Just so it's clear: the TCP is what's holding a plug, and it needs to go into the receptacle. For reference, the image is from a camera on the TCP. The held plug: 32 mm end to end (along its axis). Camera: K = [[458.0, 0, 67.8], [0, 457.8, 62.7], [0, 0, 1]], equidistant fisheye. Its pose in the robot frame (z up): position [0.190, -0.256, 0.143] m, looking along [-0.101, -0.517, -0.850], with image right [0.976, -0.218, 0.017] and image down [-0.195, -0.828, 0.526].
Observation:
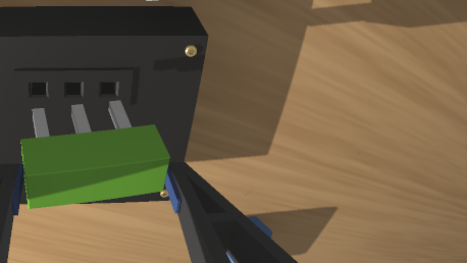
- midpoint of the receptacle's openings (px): [73, 89]
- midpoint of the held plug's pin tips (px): [76, 109]
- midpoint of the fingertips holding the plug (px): [93, 170]
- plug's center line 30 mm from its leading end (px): [97, 178]
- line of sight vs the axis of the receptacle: 35°
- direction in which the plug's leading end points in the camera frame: [-0.16, -0.52, 0.84]
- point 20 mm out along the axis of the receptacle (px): [75, 127]
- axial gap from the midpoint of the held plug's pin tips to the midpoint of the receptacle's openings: 14.8 mm
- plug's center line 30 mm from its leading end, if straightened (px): [80, 179]
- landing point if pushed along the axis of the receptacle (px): [75, 82]
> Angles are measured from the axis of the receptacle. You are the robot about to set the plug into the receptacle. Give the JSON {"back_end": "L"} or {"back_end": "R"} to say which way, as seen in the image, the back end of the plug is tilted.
{"back_end": "R"}
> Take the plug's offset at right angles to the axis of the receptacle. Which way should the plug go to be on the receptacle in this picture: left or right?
left
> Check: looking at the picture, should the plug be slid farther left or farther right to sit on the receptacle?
Farther left
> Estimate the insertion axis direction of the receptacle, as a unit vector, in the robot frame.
[0.00, 0.00, -1.00]
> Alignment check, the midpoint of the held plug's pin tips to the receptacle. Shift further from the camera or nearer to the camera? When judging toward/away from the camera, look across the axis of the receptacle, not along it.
further
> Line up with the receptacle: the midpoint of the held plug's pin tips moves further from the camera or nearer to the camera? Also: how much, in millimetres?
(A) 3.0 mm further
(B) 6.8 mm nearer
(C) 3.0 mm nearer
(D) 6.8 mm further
A
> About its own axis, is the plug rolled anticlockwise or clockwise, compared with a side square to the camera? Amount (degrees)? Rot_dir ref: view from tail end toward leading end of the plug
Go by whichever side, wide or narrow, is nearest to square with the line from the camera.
clockwise, 13°
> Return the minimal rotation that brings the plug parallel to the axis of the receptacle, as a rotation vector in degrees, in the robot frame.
[-2, -8, 0]
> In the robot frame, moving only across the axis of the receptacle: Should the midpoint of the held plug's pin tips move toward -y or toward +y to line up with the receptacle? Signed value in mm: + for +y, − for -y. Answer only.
-2.8
